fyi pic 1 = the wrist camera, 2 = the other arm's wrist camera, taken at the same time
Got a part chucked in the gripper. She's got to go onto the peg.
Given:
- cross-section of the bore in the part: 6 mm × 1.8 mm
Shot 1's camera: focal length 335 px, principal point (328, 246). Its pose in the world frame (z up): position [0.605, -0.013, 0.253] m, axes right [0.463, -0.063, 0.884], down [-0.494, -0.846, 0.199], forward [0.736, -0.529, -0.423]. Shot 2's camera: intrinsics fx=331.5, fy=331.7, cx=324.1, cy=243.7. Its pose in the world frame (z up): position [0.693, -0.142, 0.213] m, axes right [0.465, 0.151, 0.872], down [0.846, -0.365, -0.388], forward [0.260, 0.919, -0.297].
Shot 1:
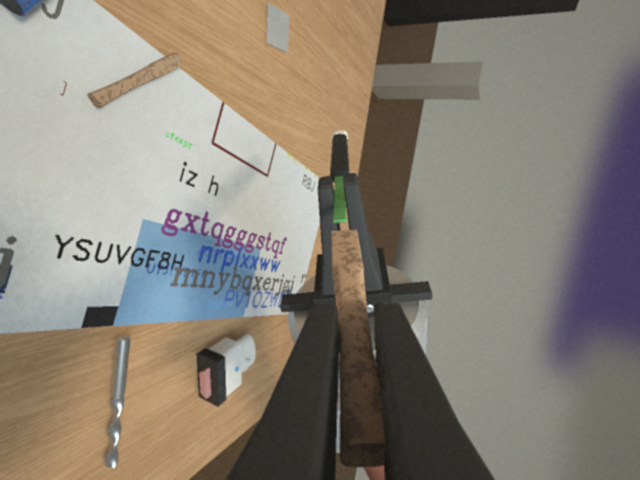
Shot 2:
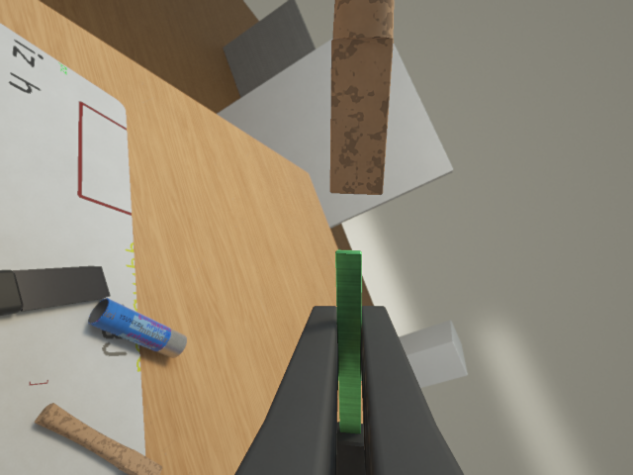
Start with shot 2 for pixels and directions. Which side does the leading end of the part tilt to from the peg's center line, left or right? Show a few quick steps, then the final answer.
Leading end at (356, 191)
20 mm back along its center line: (361, 75)
If it were straight, that would be at (356, 76)
The difference has a component of 4.7 px right
At about 5.87 px/mm, that's 4.7 / 5.87 = 0.8 mm
Its back end leans asin(0.8 / 20) = 2° that way, so its leading end points left
Final answer: left
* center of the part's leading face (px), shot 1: (344, 236)
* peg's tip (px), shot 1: (339, 221)
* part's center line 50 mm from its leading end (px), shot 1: (354, 334)
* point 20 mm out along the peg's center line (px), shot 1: (339, 247)
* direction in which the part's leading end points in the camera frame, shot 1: [-0.01, -0.53, 0.85]
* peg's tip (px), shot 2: (348, 250)
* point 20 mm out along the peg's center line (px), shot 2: (347, 151)
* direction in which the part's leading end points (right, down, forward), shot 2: [0.00, 0.93, 0.37]
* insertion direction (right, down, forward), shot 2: [0.04, 0.93, 0.36]
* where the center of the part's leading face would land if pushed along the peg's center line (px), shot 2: (356, 251)
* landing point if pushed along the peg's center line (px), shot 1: (343, 221)
